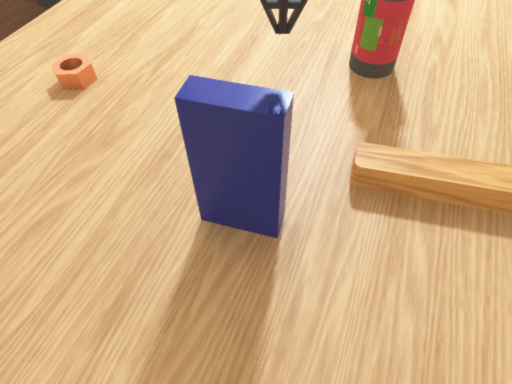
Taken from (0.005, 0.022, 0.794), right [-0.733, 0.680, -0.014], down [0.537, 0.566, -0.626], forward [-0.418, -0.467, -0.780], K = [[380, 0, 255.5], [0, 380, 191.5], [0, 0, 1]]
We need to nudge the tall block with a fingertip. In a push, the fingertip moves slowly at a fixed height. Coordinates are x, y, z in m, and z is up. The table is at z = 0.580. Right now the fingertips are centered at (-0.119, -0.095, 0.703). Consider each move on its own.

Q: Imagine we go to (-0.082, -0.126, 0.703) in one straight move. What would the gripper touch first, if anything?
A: Nothing

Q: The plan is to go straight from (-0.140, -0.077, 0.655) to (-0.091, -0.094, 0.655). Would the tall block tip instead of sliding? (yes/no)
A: yes
